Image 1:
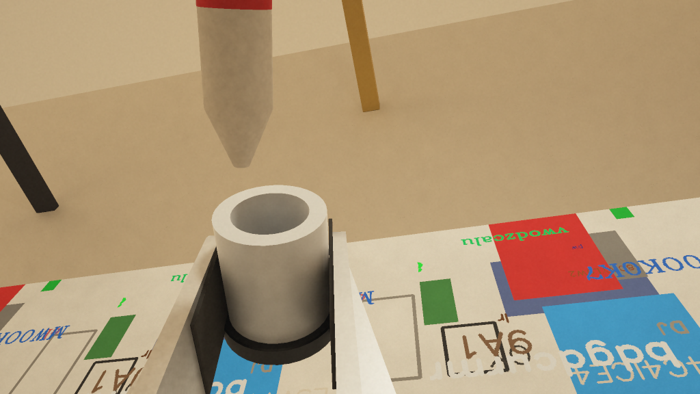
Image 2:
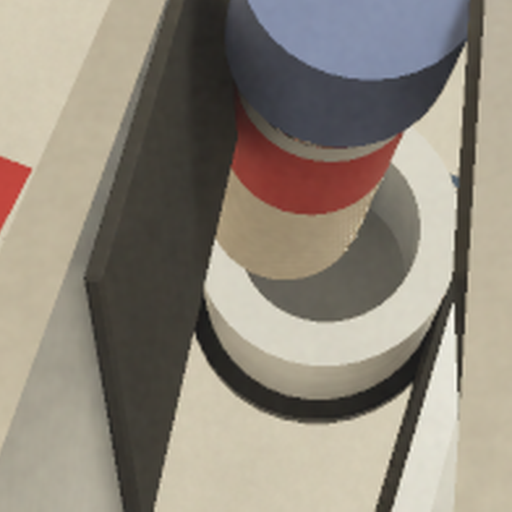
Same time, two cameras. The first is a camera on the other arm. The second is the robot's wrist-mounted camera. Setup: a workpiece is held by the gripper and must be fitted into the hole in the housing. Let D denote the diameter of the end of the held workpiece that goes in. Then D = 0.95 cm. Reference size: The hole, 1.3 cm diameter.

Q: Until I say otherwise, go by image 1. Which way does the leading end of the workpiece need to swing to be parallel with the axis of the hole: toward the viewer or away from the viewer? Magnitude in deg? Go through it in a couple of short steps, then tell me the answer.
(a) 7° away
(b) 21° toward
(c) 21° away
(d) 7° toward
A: Leading end at (241, 165)
20 mm back along its center line: (235, 20)
If it were straight, that would be at (222, 22)
The difference has a component of 3.3 px away from the viewer
At about 1.46 px/mm, that's 3.3 / 1.46 = 2.3 mm
Its back end leans asin(2.3 / 20) = 7° that way, so its leading end points toward the viewer
So: a
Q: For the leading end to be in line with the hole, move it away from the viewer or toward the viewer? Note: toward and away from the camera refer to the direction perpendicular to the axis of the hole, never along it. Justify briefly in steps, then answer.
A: Leading end at (241, 165), hole at (270, 212)
Gap along the axis ≈ 10.7 mm
Pushed straight in, it lands at (249, 226)
Its miss has a component of 11.3 px toward the viewer
Scale that way ≈ 3.28 px/mm
Offset = 11.3 / 3.28 = 3.4 mm
So: Away
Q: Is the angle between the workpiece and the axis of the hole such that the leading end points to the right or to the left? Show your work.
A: Leading end at (241, 165)
20 mm back along its center line: (235, 20)
If it were straight, that would be at (222, 22)
The difference has a component of 13.2 px to the right
At about 7.98 px/mm, that's 13.2 / 7.98 = 1.7 mm
Its back end leans asin(1.7 / 20) = 5° that way, so its leading end points to the left
So: Left
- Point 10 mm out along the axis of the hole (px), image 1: (264, 157)
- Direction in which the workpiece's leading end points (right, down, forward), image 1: [-0.05, 0.92, 0.39]
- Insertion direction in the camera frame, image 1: [0.01, 0.86, 0.51]
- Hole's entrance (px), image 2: (329, 228)
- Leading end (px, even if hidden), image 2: (272, 243)
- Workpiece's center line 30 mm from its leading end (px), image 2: (328, 74)
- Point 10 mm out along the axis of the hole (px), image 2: (333, 199)
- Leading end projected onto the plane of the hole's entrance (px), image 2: (273, 272)
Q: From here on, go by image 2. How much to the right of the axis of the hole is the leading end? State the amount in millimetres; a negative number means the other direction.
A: -3.8
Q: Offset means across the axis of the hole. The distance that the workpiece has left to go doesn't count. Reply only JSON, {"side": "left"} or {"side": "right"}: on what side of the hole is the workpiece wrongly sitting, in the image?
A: {"side": "left"}
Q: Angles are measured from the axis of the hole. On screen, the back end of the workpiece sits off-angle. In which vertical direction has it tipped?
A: Up
